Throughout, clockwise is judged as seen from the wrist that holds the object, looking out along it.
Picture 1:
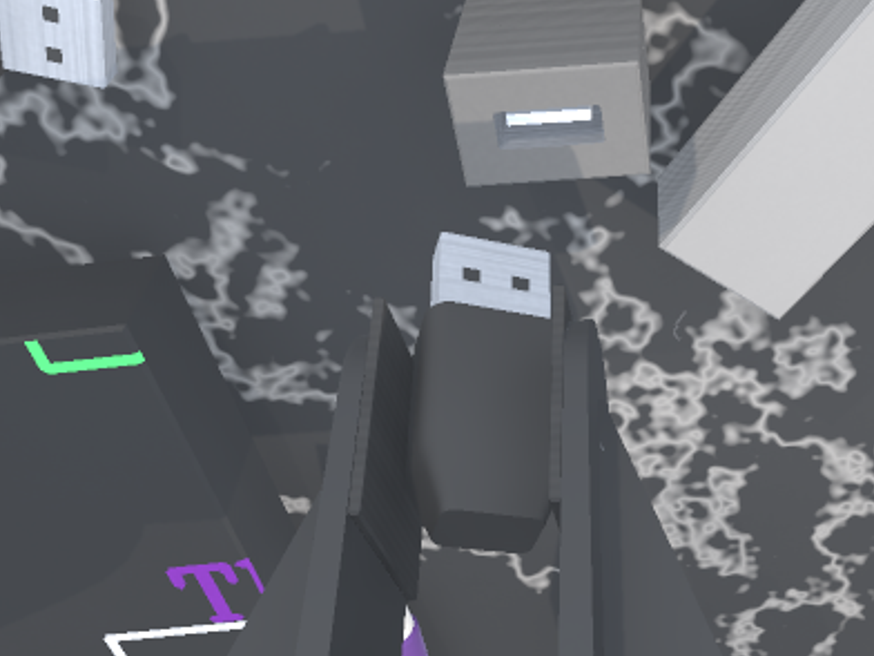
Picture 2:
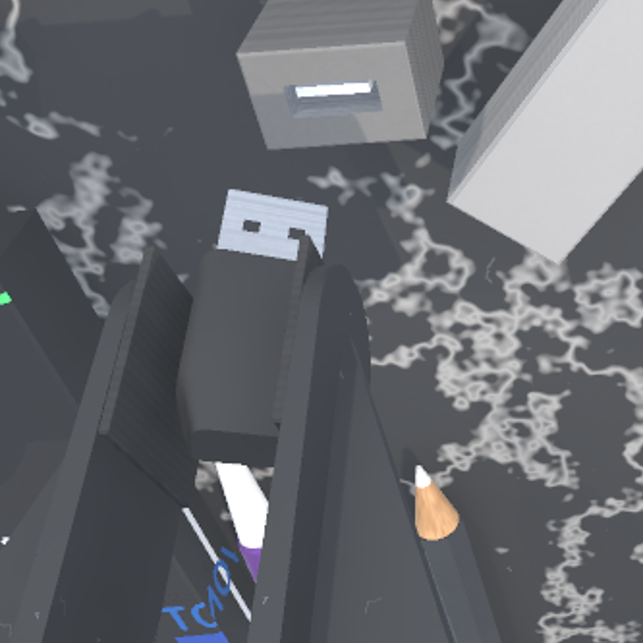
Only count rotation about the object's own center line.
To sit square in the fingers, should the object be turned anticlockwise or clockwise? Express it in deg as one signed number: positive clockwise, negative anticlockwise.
-24.6
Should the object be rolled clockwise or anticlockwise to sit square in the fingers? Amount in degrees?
anticlockwise, 24.6 degrees
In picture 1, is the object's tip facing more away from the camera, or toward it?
away
